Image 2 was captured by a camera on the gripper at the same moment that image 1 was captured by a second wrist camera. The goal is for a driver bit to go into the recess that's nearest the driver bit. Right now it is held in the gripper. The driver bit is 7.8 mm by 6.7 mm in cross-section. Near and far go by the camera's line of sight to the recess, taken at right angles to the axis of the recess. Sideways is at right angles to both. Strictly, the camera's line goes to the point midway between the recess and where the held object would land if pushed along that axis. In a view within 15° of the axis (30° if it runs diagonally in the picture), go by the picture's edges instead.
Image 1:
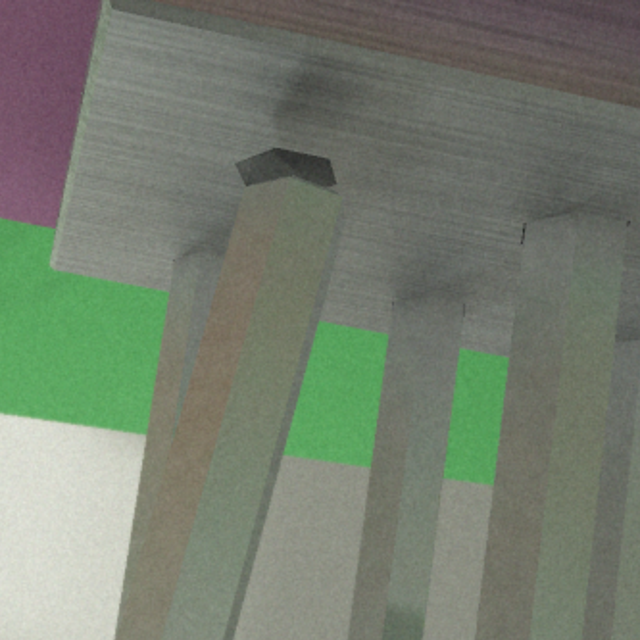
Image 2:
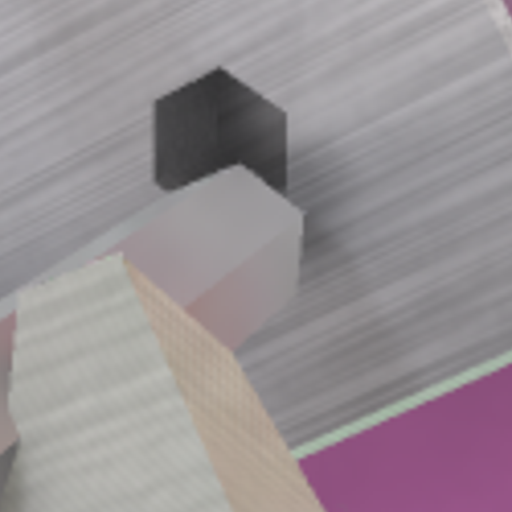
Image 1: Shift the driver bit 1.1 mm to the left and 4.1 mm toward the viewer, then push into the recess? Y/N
No. That move goes the wrong way. Swing the driver bit's back end 7° to the right and 2° away from the viewer, pivoting on its leading end. Turn it 4° anticlockwise, as seen from its back end. Shift the driver bit 1.1 mm to the left and 4.1 mm away from the viewer. Then push it straight in.
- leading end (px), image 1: (297, 200)
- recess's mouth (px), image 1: (286, 173)
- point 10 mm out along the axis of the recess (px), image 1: (267, 301)
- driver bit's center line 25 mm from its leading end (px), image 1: (202, 540)
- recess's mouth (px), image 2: (219, 147)
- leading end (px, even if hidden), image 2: (234, 241)
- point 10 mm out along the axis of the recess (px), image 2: (144, 189)
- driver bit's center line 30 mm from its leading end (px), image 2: (52, 378)
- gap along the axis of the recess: 3.9 mm
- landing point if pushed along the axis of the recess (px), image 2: (260, 224)
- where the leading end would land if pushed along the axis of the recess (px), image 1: (304, 148)
